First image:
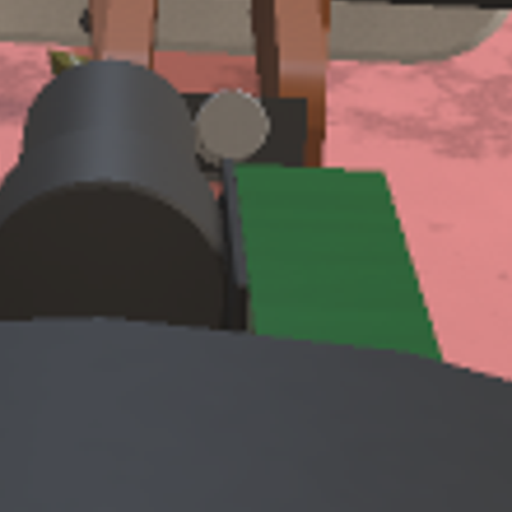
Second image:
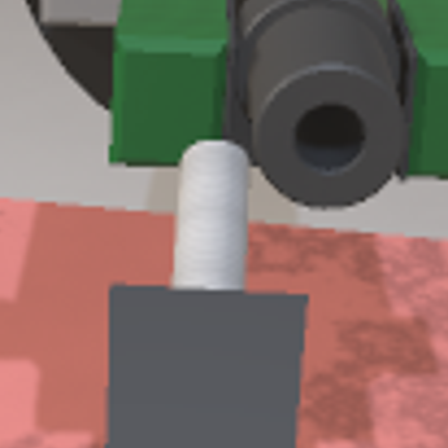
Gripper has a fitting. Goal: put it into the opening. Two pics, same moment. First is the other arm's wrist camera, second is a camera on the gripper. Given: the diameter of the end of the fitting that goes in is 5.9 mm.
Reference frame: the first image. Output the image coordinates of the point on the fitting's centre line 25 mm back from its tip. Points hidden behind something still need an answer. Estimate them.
(218, 139)
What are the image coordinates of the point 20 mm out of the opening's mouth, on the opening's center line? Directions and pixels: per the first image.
(112, 40)
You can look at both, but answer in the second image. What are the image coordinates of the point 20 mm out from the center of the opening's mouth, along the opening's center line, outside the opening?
(352, 248)
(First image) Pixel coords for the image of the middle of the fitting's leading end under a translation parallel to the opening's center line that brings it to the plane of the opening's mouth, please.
(235, 147)
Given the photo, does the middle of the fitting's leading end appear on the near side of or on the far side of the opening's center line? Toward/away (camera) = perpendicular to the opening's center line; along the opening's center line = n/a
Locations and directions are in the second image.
near side
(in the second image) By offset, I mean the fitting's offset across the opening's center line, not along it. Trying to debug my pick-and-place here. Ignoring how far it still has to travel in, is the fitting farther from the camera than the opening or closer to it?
Closer
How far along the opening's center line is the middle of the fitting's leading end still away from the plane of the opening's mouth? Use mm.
4.1 mm
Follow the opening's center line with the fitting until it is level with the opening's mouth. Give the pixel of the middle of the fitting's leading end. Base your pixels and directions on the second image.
(215, 140)
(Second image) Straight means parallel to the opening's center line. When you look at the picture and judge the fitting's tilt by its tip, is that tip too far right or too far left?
The tip is too far right.
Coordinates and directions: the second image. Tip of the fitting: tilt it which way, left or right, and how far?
6.0° to the left
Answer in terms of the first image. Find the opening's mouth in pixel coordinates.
(109, 135)
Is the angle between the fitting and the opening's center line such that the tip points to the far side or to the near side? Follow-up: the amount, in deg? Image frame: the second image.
near side, 28.3°
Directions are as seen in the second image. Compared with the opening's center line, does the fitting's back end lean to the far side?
yes
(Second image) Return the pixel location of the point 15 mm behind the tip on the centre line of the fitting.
(207, 319)
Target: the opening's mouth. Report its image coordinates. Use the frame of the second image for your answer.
(330, 139)
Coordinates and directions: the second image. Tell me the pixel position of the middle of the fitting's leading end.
(215, 160)
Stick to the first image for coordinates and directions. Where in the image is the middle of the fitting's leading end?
(232, 124)
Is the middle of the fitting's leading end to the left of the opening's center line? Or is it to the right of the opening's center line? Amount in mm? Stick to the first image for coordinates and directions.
right, 10.1 mm
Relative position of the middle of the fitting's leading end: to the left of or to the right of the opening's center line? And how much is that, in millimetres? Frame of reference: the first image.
right, 10.1 mm
